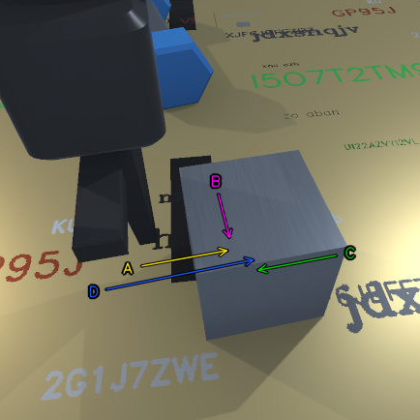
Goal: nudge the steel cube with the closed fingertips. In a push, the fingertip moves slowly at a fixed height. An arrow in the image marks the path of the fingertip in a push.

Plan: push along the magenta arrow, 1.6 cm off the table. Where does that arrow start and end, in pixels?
From (218, 194) to (229, 237)

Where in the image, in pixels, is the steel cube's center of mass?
(253, 243)

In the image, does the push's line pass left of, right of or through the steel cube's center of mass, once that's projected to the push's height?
Left of it

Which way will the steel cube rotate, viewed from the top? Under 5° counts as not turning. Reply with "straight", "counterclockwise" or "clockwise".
counterclockwise
